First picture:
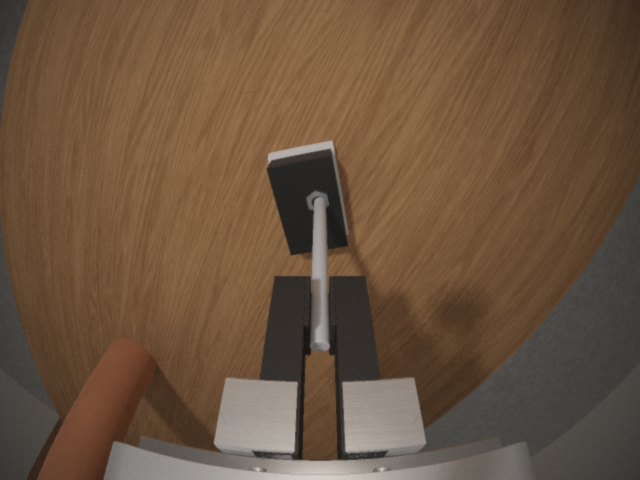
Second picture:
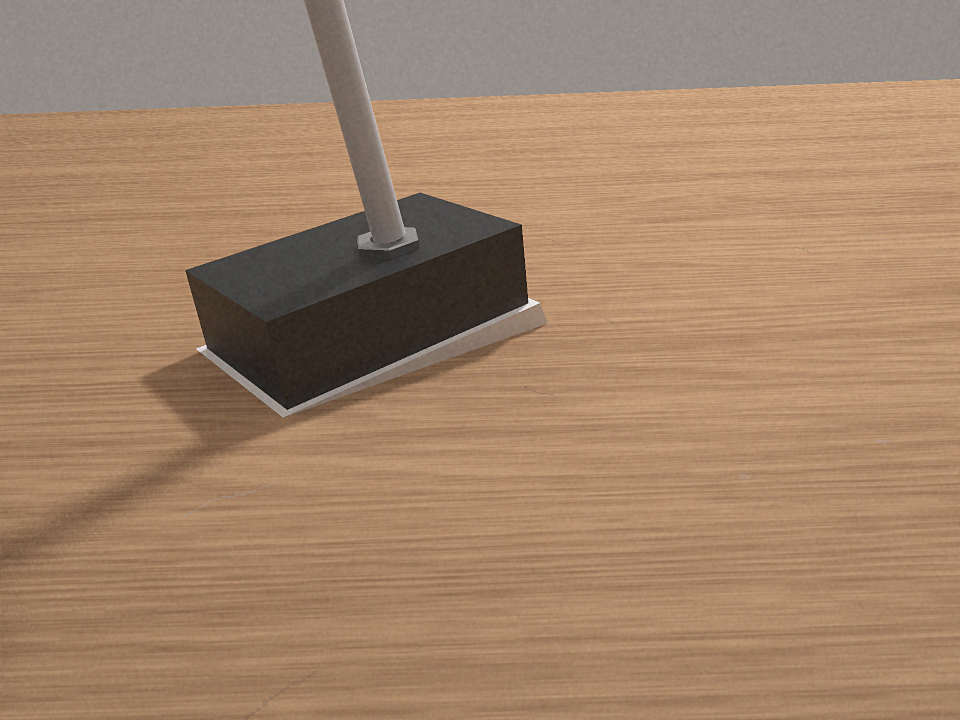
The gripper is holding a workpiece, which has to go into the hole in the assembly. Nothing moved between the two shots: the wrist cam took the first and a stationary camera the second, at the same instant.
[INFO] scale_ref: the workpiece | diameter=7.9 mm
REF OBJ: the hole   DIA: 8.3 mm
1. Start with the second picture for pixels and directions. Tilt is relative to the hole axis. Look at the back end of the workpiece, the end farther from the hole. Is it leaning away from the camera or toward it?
Toward it

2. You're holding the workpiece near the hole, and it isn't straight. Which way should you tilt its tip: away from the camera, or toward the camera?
toward

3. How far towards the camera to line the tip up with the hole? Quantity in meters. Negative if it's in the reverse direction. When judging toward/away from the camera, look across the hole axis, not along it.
-0.0014

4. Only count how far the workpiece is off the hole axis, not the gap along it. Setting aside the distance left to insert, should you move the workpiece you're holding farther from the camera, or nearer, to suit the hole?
Farther

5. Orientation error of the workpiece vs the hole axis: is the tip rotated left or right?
Right

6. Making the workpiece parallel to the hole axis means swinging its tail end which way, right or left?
Right
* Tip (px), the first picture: [319, 202]
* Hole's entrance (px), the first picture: [317, 202]
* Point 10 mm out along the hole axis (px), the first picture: [317, 208]
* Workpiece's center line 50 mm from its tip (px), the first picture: [319, 249]
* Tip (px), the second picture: [389, 236]
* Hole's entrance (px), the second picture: [387, 236]
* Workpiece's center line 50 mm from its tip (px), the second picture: [329, 19]
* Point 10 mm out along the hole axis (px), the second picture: [380, 196]
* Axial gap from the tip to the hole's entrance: 0.0006 m
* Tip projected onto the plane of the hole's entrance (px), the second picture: [389, 238]
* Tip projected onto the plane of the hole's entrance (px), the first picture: [319, 202]

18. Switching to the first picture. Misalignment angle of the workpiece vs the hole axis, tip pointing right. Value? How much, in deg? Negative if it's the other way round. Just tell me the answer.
0
